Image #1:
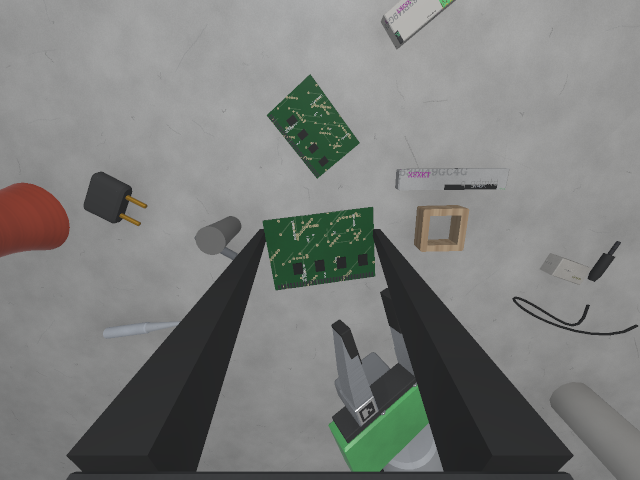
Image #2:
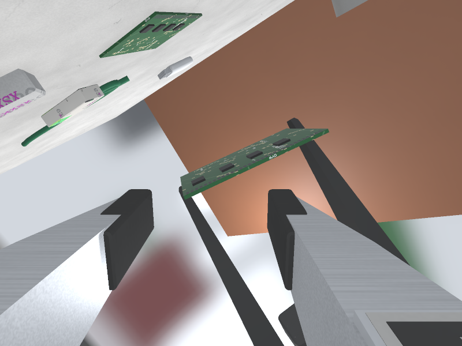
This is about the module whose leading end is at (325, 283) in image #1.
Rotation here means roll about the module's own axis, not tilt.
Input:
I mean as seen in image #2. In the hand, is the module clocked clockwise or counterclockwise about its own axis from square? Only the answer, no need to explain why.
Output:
clockwise
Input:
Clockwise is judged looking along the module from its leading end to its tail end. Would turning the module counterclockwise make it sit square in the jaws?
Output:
yes
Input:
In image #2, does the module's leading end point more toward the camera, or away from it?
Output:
toward
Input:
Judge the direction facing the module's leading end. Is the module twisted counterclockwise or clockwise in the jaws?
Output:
clockwise
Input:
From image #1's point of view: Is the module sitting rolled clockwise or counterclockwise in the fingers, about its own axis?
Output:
counterclockwise
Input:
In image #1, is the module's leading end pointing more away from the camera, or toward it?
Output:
away
